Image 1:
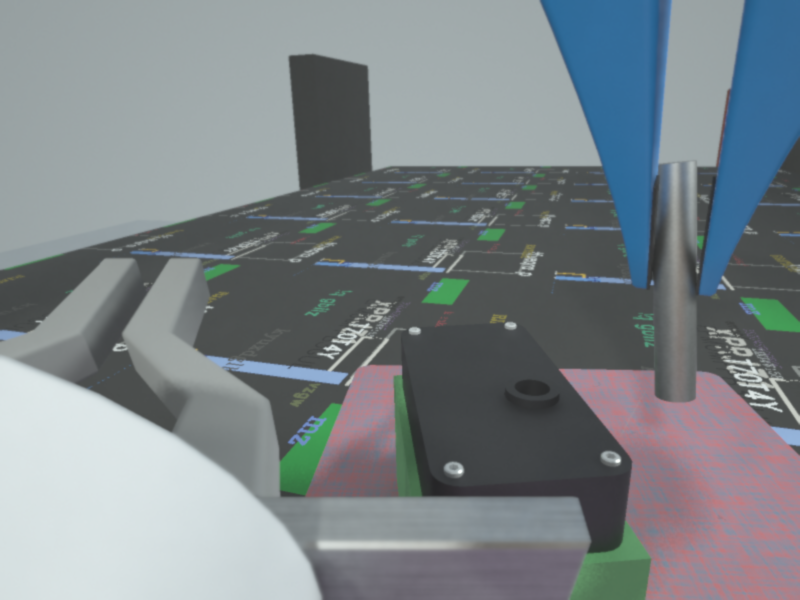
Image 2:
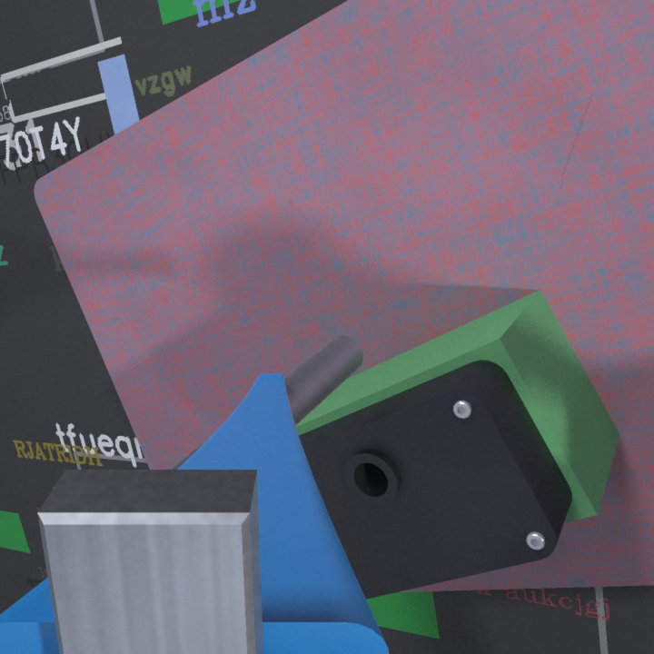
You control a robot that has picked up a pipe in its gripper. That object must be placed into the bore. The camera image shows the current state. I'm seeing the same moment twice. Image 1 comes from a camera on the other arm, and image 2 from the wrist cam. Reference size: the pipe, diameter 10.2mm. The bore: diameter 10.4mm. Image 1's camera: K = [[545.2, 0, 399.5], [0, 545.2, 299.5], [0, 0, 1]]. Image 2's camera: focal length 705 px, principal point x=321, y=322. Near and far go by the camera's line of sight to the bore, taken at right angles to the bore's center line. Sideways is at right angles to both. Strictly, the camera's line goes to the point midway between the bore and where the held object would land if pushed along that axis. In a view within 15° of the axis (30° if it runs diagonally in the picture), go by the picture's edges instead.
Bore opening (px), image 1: x=532, y=387
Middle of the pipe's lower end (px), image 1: x=675, y=395
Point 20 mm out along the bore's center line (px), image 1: x=535, y=324
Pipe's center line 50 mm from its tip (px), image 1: x=674, y=211
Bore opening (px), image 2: x=370, y=479
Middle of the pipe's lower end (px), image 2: x=345, y=353
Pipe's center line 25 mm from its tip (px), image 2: x=291, y=399
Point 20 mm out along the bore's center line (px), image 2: x=337, y=518
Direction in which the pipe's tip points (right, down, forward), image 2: [0.53, -0.40, 0.75]
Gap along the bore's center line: 3.3 mm
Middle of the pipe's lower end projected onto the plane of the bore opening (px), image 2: x=351, y=348
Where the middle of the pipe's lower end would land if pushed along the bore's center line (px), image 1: x=673, y=406

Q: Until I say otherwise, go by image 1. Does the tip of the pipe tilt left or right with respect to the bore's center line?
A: Right

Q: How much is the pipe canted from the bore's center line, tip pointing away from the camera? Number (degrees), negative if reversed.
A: -5

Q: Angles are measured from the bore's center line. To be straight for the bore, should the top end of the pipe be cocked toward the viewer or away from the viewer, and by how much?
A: Toward the viewer, 5°

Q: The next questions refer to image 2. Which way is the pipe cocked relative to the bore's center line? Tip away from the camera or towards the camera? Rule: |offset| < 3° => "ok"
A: Towards

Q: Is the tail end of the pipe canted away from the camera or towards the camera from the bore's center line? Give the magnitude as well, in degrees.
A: Away, 8°
